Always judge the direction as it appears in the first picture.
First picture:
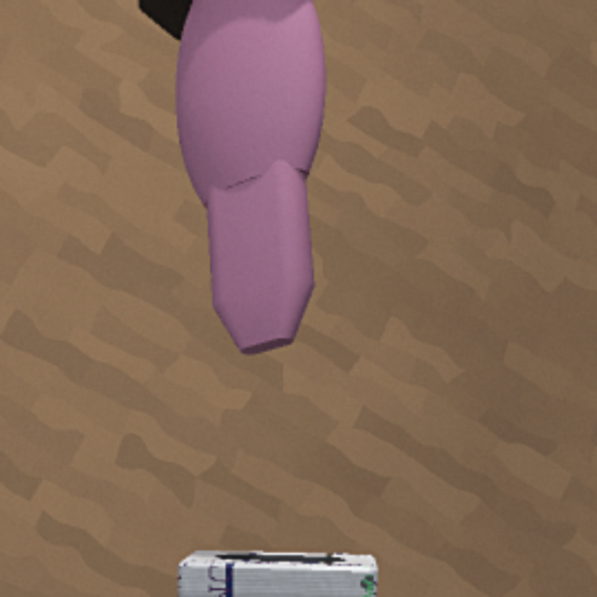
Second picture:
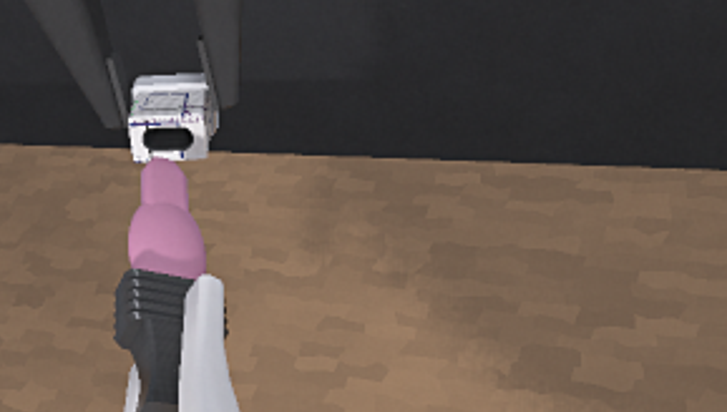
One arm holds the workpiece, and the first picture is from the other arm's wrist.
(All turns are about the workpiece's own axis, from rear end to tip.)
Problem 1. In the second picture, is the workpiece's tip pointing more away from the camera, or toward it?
away

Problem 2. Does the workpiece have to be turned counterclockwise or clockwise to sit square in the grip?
counterclockwise
